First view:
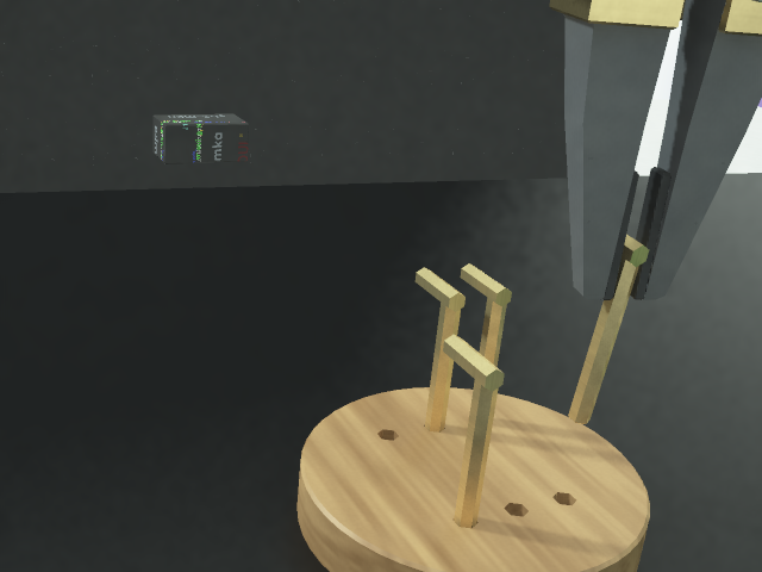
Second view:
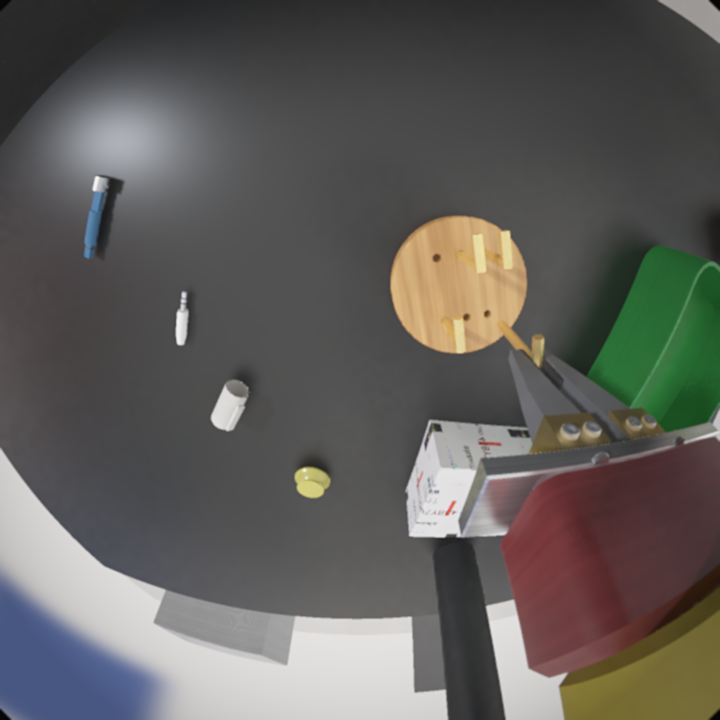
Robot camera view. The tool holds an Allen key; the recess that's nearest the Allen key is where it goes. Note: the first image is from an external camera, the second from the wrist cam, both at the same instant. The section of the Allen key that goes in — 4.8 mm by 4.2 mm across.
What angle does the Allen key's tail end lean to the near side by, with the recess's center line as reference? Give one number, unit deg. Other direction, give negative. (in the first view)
2.8
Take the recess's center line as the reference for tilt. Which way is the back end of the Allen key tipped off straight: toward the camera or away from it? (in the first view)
The back end is tipped toward the camera.
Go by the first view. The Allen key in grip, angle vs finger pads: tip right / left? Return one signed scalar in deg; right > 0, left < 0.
-3.0
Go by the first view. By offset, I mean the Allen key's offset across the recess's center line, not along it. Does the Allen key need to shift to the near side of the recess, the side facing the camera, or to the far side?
near
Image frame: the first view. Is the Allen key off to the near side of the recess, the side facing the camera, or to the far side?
far
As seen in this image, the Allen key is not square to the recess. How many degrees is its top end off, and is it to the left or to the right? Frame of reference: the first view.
5.4 degrees, to the right
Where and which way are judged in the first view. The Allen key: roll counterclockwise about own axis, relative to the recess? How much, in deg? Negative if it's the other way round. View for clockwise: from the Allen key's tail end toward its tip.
1.9
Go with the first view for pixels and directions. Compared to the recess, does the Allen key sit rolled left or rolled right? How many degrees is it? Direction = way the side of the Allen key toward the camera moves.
1.9° right
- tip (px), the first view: (578, 418)
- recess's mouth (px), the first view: (564, 498)
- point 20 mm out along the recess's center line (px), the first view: (580, 419)
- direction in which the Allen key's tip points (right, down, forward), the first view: [-0.17, 0.89, 0.43]
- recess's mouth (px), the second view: (487, 313)
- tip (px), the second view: (500, 323)
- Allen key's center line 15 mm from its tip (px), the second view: (512, 337)
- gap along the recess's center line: 19.3 mm
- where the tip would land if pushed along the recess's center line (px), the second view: (488, 311)
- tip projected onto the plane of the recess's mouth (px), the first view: (563, 495)
